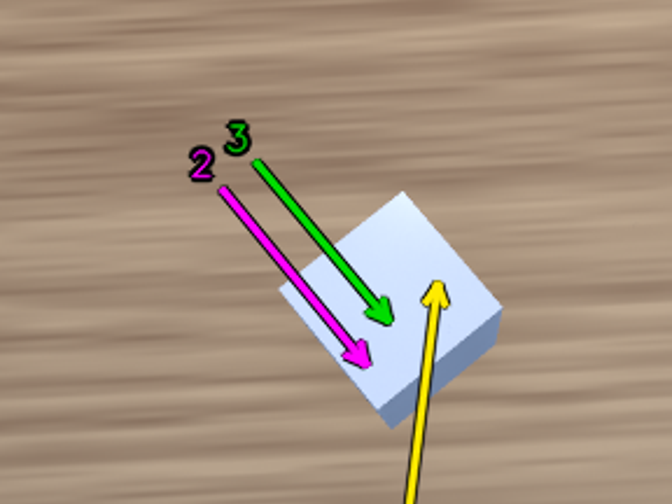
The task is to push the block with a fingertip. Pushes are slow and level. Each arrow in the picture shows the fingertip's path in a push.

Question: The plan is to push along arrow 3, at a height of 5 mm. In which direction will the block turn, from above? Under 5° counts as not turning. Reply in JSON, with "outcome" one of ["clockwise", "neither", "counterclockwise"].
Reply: {"outcome": "neither"}
